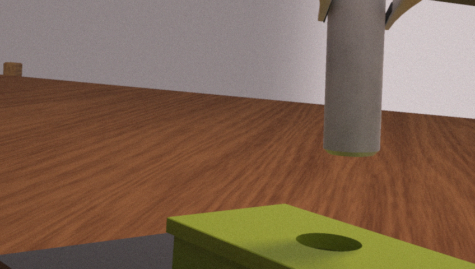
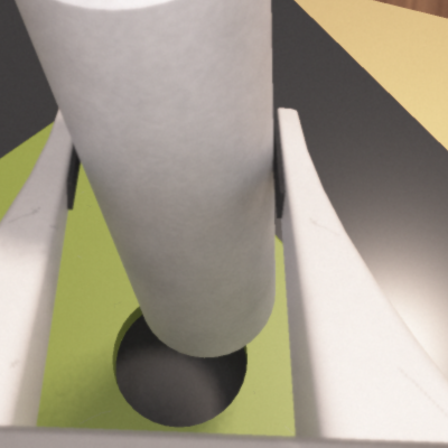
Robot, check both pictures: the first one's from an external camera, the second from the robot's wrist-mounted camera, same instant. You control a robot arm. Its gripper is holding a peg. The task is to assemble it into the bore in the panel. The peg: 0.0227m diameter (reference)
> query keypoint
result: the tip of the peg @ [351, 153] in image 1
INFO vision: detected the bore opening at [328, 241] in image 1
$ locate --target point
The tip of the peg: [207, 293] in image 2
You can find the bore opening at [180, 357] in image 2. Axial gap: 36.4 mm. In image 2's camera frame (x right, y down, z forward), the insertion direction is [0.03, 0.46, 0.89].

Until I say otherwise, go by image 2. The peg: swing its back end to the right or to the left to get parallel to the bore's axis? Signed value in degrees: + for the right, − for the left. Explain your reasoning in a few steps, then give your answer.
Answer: Tip at [207, 293]
50 mm back along its center line: [181, 165]
If it were straight, that would be at [203, 172]
The difference has a component of 22.2 px to the left
At about 8.12 px/mm, that's 22.2 / 8.12 = 2.7 mm
Its back end leans asin(2.7 / 50) = 3° that way, so its tip points to the right
So: 3
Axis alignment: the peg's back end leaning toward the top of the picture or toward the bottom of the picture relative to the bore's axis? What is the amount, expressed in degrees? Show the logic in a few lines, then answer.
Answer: Tip at [207, 293]
50 mm back along its center line: [181, 165]
If it were straight, that would be at [203, 172]
The difference has a component of 8.0 px toward the top of the picture
At about 7.43 px/mm, that's 8.0 / 7.43 = 1.1 mm
Its back end leans asin(1.1 / 50) = 1° that way, so its tip points toward the bottom of the picture
So: 1 degree up
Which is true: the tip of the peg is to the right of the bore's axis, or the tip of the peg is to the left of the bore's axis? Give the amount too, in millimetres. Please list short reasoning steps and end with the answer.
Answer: Tip at [207, 293], bore at [180, 357]
Gap along the axis ≈ 36.4 mm
Pushed straight in, it lands at [209, 347]
Its miss has a component of 29.7 px to the right
Scale that way ≈ 5.01 px/mm
Offset = 29.7 / 5.01 = 5.9 mm
So: 5.9 mm right
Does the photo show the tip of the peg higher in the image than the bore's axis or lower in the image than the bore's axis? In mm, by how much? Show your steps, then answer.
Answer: Tip at [207, 293], bore at [180, 357]
Gap along the axis ≈ 36.4 mm
Pushed straight in, it lands at [209, 347]
Its miss has a component of 10.0 px toward the top of the picture
Scale that way ≈ 5.01 px/mm
Offset = 10.0 / 5.01 = 2.0 mm
So: 2.0 mm higher
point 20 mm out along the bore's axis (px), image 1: [333, 193]
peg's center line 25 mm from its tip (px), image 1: [353, 91]
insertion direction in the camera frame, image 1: [-0.08, 0.99, 0.12]
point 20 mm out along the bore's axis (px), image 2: [176, 331]
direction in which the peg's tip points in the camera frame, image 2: [0.08, 0.48, 0.88]
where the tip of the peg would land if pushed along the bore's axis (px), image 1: [342, 241]
